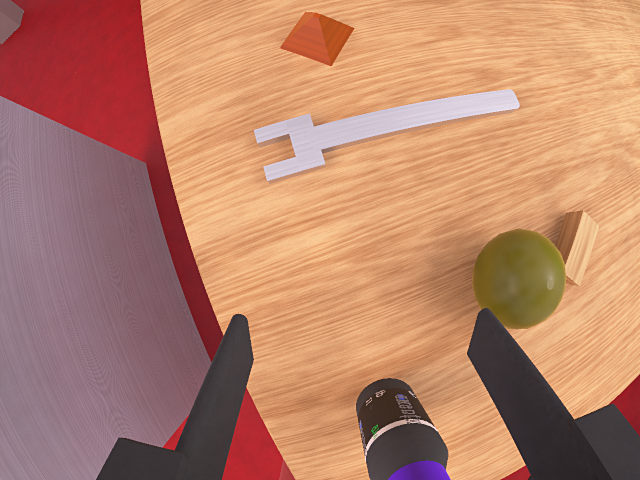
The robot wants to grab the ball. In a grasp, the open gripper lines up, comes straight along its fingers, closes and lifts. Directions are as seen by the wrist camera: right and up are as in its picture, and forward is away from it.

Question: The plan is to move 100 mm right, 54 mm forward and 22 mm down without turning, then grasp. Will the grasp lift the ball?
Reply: No.

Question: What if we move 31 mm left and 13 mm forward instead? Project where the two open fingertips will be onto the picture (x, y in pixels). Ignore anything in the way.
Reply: (187, 324) and (385, 328)

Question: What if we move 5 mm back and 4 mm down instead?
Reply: (249, 354) and (475, 347)

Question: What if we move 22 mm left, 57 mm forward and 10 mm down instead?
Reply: (235, 321) and (384, 322)

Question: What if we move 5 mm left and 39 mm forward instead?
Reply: (258, 313) and (424, 311)

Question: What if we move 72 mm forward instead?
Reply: (278, 300) and (415, 298)

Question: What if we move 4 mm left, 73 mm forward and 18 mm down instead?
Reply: (272, 329) and (407, 327)

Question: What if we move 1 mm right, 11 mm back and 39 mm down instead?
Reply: (257, 444) and (471, 432)
